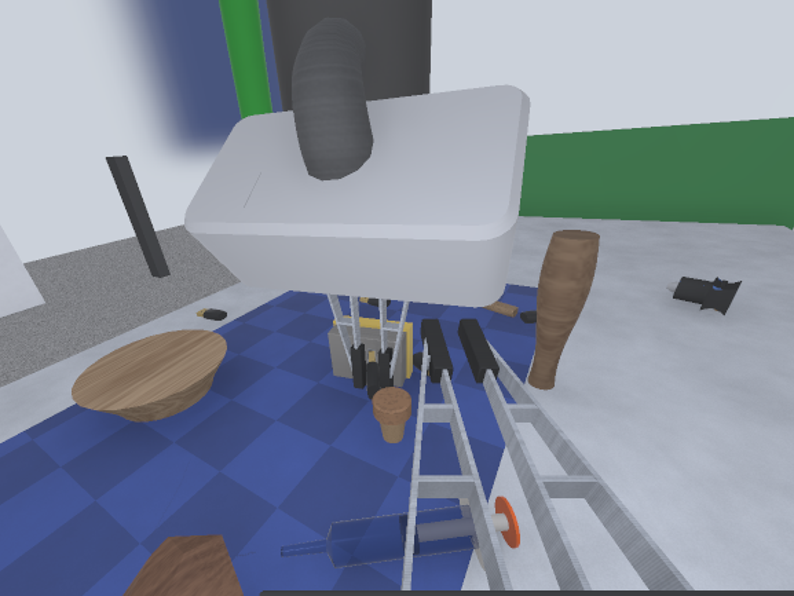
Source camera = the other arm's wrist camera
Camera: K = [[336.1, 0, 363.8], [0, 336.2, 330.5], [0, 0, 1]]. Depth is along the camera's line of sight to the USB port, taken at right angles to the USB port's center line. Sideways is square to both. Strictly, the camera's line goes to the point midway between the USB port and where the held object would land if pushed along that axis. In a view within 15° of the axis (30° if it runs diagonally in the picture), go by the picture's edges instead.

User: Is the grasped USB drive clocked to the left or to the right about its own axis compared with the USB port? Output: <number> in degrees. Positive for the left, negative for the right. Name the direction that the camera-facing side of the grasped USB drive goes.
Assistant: 0
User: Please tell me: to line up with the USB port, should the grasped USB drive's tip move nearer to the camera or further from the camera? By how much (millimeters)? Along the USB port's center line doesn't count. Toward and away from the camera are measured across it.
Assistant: 1.7 mm further
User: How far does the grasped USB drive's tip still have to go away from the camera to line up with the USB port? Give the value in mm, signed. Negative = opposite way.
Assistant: 1.7
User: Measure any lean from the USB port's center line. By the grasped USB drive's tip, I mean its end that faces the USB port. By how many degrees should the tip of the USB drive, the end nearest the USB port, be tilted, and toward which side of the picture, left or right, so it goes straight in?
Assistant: 22° to the right
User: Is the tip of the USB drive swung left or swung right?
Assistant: It's swung left.
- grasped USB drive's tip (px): (372, 357)
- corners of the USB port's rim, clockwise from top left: (367, 349), (374, 350), (375, 365), (368, 364)
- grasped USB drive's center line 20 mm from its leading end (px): (373, 377)
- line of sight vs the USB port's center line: 39°
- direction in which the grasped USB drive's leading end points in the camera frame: [-0.01, -0.60, 0.80]
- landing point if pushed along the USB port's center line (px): (372, 356)
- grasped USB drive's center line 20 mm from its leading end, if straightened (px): (362, 373)
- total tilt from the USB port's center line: 22°
